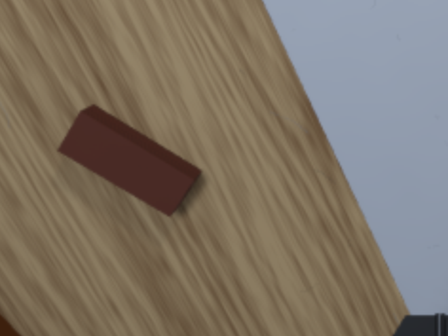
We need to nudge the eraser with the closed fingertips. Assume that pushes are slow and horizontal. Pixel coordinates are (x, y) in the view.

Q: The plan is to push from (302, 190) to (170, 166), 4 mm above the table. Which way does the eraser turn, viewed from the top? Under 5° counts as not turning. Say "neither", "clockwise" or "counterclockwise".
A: neither
